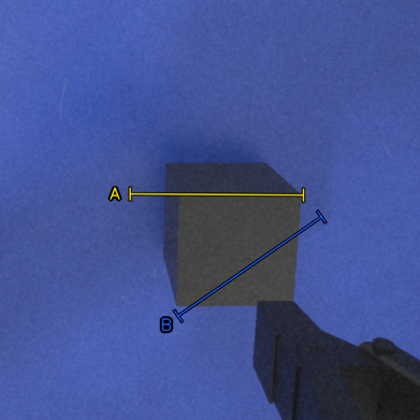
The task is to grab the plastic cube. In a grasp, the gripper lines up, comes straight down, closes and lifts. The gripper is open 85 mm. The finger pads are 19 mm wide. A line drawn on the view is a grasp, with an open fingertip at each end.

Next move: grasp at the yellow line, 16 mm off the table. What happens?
It's held firmly, and lifts cleanly.
